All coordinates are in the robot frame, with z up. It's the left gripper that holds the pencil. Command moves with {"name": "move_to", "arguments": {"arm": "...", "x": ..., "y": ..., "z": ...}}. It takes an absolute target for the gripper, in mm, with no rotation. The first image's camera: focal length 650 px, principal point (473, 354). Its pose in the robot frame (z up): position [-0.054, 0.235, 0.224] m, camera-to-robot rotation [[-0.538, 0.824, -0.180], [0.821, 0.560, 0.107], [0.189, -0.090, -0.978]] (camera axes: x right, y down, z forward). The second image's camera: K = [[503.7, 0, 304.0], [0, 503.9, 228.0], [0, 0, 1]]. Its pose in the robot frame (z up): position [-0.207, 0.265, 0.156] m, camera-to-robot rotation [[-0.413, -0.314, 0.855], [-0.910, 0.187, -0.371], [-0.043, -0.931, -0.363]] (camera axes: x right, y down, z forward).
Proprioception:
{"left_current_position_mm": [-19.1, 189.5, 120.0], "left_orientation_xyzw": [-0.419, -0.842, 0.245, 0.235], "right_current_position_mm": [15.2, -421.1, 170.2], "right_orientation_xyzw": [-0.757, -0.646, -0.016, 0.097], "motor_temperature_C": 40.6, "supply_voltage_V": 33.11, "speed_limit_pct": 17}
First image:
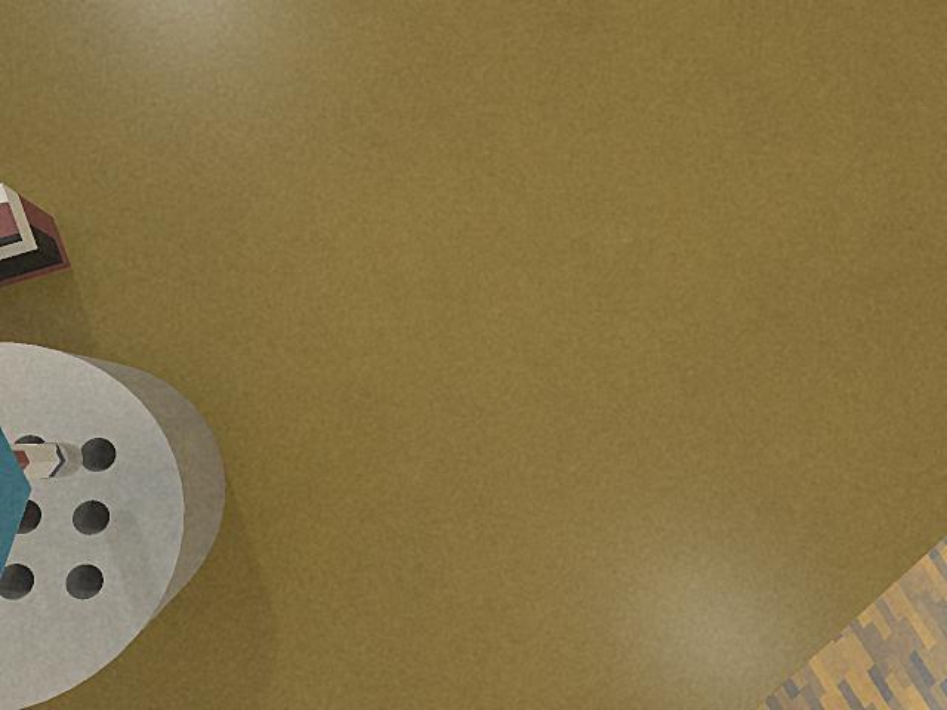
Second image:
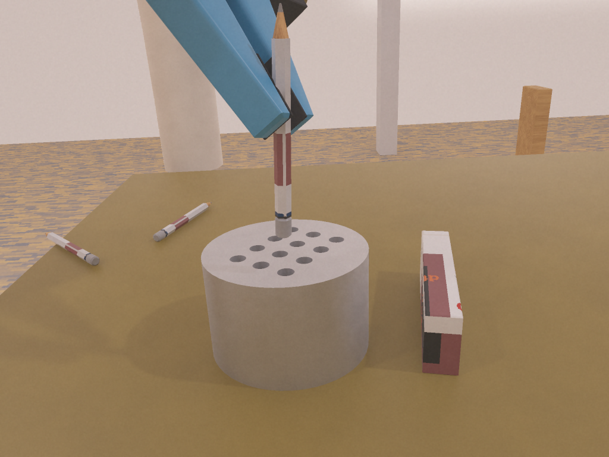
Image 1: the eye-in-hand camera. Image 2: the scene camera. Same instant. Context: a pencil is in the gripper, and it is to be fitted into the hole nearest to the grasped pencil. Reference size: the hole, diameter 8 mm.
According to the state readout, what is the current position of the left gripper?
[-19.1, 189.5, 120.0]
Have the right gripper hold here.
{"name": "move_to", "arguments": {"arm": "right", "x": 15.2, "y": -421.1, "z": 170.2}}
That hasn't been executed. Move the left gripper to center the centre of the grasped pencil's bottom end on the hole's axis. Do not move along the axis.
{"name": "move_to", "arguments": {"arm": "left", "x": -19.1, "y": 189.5, "z": 120.0}}
